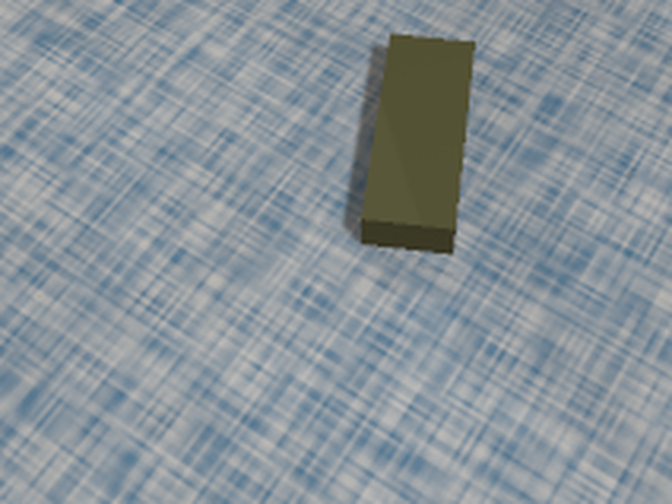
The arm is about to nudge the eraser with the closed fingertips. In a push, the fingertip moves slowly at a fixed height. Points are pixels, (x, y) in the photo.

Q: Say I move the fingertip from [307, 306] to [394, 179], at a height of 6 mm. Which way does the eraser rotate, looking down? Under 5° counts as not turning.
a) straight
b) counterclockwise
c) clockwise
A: a
